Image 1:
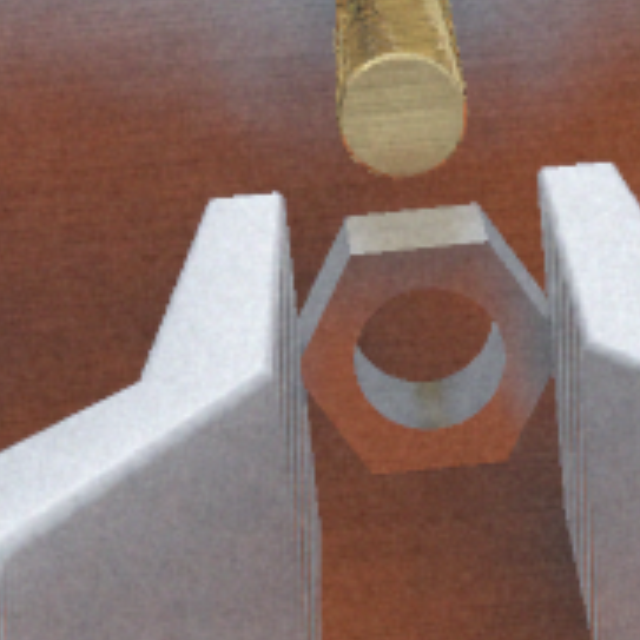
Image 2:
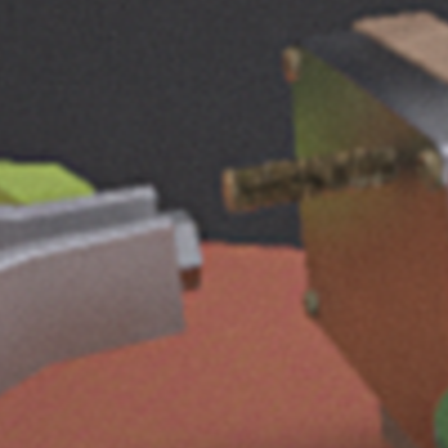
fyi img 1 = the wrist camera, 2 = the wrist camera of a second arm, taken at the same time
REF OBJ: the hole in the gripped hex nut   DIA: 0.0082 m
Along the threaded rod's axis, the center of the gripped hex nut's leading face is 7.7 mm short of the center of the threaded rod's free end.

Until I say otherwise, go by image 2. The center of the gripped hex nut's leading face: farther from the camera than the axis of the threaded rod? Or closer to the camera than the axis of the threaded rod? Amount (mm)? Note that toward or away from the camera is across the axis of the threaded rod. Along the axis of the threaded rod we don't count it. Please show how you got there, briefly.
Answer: Image 2: leading end at (192, 249), threaded rod at (228, 192)
Image 1: leading end at (421, 315), threaded rod at (402, 116)
Let g be the gap along the axis, d the offset away from image 2's camera, and s the offset downward in image 2
s ≈ 9.0 mm
In image 2 it looks 8.2 mm out along the axis: 0.98 g + 0.2 d = 8.2
In image 1 it looks 0.0 mm across the axis (right is positive): -0.94 d + 0.34 s = 0.0
Solving: g = 7.7 mm, d = 3.3 mm
=> farther, 3.3 mm
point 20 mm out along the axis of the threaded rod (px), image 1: (412, 225)
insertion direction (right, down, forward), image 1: [0.02, -0.25, 0.97]
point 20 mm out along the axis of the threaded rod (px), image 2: (121, 211)
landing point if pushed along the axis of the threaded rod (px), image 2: (233, 241)
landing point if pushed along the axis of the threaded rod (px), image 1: (417, 269)
